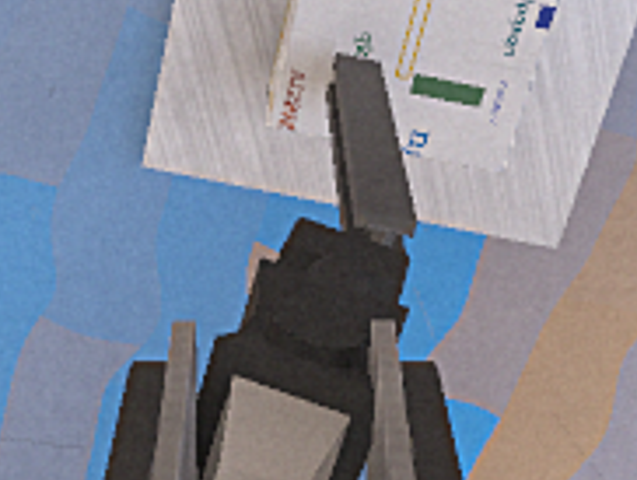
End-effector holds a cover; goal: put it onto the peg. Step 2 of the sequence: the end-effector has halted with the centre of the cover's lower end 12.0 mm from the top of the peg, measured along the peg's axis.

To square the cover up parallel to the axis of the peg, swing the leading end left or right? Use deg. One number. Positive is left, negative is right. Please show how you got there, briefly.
Leading end at (337, 287)
30 mm back along its center line: (292, 402)
If it were straight, that would be at (352, 439)
The difference has a component of 54.3 px left
At about 10.23 px/mm, that's 54.3 / 10.23 = 5.3 mm
Its tail end leans asin(5.3 / 30) = 10° that way, so its leading end points right
Final answer: 10
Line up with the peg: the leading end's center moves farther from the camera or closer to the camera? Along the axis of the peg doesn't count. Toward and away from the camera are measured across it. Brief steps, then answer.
Leading end at (337, 287), peg at (382, 248)
Gap along the axis ≈ 12.0 mm
Pushed straight on, it lands at (332, 240)
Its miss has a component of 14.3 px closer to the camera
Scale that way ≈ 6.95 px/mm
Offset = 14.3 / 6.95 = 2.1 mm
Final answer: Farther
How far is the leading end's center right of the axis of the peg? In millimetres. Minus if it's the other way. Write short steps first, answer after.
Leading end at (337, 287), peg at (382, 248)
Gap along the axis ≈ 12.0 mm
Pushed straight on, it lands at (332, 240)
Its miss has a component of 47.6 px left
Scale that way ≈ 7.87 px/mm
Offset = 47.6 / 7.87 = 6.0 mm
Final answer: -6.0
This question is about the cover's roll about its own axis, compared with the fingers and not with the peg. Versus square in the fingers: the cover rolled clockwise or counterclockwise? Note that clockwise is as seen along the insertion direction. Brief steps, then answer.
Across its leading end, its midline runs from (281, 267) to (394, 306)
Square in the fingers, that would run from (278, 282) to (397, 291)
So it's rolled about 16° clockwise
Final answer: Clockwise
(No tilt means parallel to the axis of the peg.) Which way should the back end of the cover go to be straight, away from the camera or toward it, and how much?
Away from the camera, 9 degrees.
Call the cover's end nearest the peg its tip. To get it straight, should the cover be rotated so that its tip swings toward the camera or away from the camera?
Toward the camera
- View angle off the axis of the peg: 28 degrees
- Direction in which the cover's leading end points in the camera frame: [0.18, -0.29, 0.94]
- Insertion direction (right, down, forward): [-0.01, -0.42, 0.91]
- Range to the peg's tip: 16.8 cm
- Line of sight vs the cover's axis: 24 degrees
